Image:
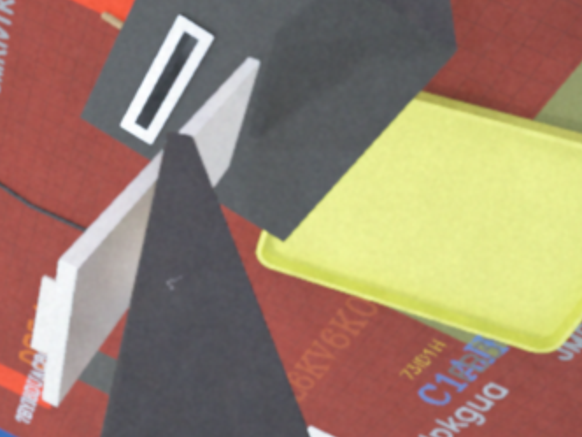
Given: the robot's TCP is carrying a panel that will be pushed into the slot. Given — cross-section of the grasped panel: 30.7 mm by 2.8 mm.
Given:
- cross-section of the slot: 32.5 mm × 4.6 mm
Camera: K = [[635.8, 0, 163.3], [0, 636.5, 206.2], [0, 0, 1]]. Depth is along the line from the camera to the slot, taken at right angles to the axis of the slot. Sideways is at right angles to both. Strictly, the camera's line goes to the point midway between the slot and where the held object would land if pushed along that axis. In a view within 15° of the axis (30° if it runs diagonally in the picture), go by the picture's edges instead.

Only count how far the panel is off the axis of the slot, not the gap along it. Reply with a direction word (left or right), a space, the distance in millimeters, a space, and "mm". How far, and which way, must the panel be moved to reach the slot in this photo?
left 20.7 mm

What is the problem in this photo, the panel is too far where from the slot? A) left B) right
B

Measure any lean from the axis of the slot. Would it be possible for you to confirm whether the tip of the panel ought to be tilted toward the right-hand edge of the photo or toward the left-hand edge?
It ought to be tilted toward the left-hand edge.

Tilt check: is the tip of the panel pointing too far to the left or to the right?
right

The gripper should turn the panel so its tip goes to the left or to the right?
So the tip goes to the left.

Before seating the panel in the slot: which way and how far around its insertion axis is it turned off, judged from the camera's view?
counterclockwise 16°

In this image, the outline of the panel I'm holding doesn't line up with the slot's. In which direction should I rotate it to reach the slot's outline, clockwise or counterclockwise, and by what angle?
Clockwise, 16°.
